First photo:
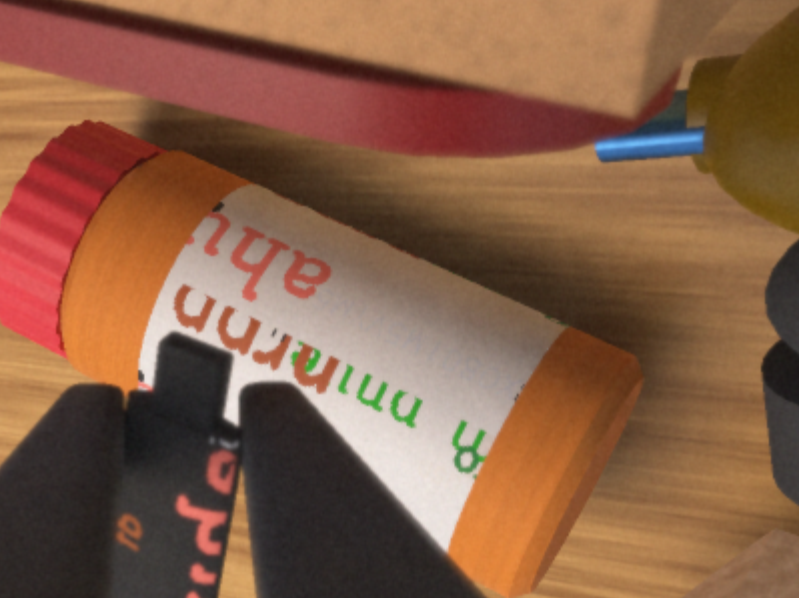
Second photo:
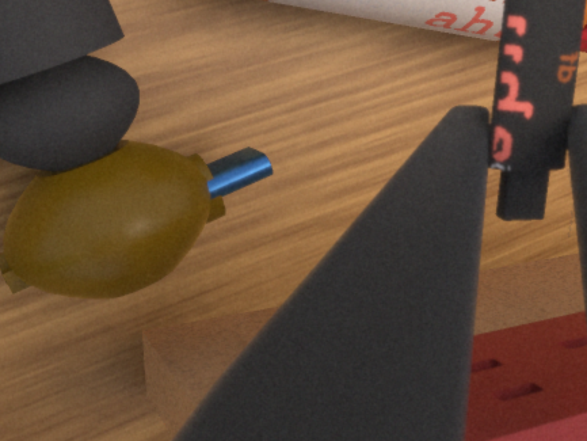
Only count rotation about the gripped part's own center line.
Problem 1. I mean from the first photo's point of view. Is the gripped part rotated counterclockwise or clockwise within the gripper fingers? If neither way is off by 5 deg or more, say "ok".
clockwise
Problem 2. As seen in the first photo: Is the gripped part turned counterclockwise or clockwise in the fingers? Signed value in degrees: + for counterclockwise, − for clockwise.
-30
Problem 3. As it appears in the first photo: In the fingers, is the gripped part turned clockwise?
yes
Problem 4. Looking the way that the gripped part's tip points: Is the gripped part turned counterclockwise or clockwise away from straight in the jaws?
counterclockwise
